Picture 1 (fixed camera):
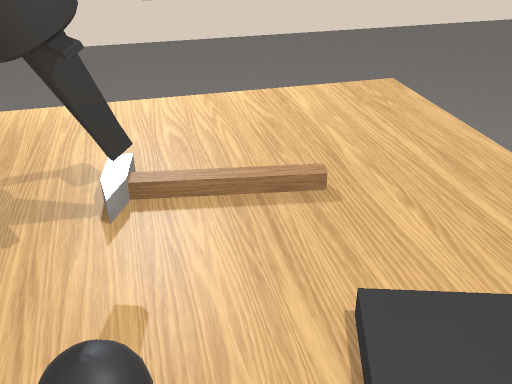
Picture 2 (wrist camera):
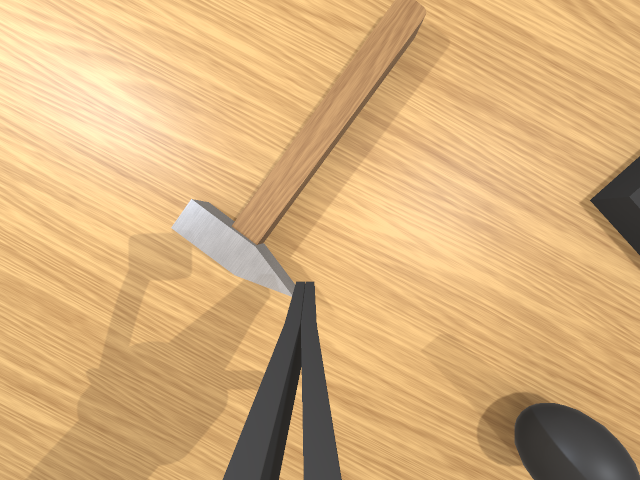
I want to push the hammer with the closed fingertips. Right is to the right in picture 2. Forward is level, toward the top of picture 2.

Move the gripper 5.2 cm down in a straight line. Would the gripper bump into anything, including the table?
No.
